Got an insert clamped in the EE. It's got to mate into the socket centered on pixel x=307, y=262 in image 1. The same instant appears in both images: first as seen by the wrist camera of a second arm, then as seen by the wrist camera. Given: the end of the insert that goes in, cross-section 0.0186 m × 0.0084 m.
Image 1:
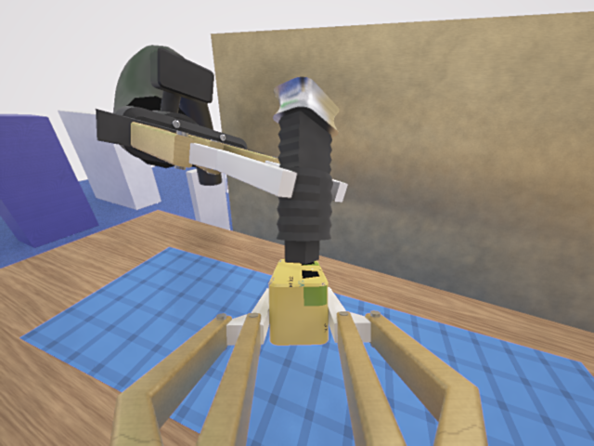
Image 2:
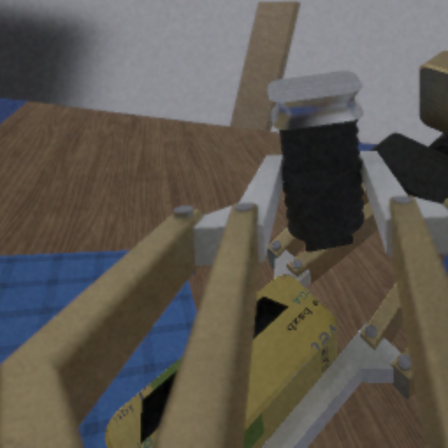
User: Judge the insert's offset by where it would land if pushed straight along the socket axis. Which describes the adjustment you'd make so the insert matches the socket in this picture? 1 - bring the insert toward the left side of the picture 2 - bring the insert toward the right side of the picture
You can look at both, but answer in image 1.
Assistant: 2
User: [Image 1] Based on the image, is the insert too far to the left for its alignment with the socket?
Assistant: Yes
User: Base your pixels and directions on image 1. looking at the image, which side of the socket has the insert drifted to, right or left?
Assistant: left
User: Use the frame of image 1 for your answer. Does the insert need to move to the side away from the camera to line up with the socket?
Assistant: Yes
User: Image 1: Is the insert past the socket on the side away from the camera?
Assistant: No
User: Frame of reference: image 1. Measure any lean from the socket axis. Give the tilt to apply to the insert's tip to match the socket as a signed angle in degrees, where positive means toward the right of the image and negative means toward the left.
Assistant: +2°
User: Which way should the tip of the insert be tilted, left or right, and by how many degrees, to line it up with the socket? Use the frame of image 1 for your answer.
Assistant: Right, 2 degrees
